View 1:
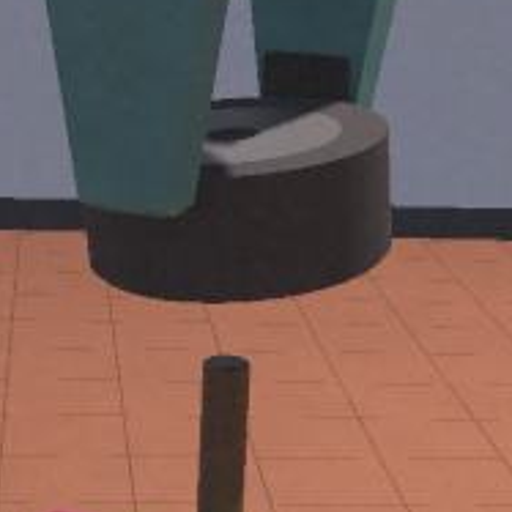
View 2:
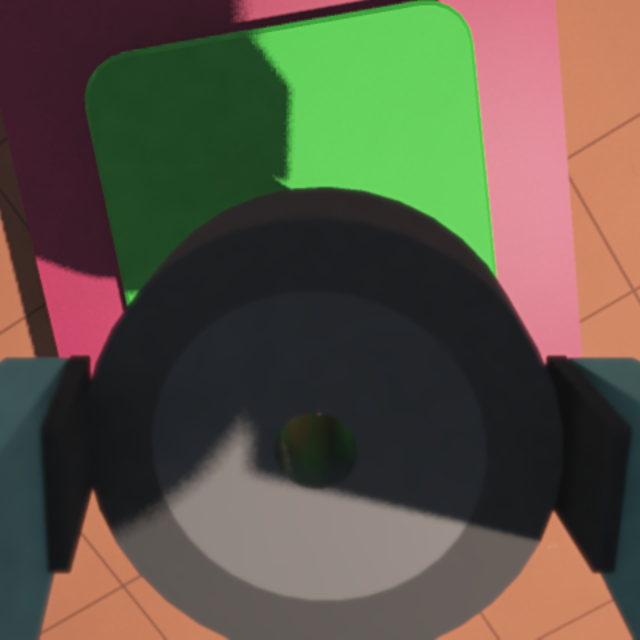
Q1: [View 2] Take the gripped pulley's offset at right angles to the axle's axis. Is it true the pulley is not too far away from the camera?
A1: No
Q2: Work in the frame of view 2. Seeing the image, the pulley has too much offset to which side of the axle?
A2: The left
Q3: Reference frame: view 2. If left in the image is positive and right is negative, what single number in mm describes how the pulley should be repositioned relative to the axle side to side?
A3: -3.7 mm
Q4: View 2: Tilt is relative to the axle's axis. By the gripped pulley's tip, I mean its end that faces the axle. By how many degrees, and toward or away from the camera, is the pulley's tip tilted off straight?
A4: 5 degrees, away from the camera.
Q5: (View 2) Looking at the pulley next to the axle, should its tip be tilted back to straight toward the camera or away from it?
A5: Its tip should be tilted back toward the camera.
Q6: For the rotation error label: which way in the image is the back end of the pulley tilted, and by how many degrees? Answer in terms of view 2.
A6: Left, 6°
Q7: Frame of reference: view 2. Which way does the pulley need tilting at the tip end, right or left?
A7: Left
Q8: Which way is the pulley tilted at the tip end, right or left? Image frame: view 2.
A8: Right
